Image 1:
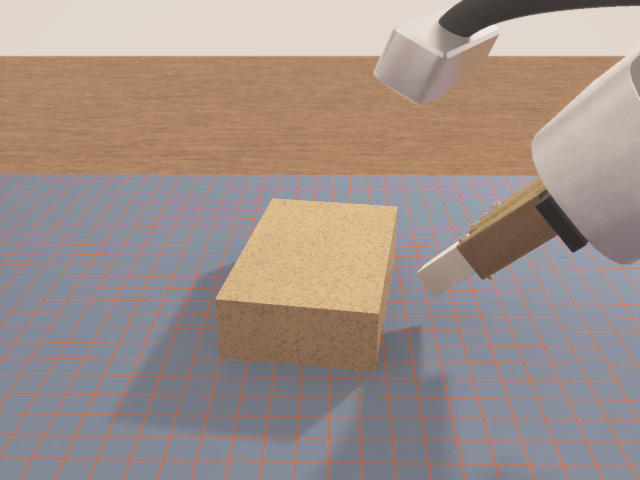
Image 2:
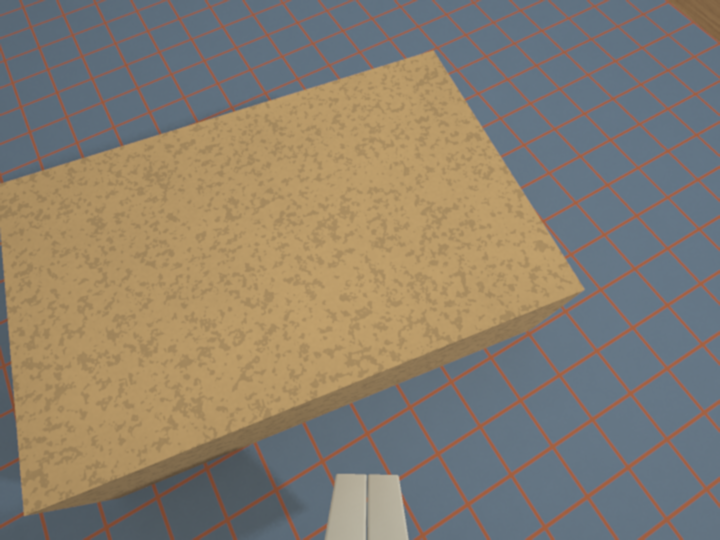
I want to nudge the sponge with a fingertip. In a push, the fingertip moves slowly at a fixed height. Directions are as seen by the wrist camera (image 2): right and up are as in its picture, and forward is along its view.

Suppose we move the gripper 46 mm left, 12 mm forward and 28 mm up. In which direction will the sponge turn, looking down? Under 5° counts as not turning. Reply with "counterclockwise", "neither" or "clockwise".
clockwise
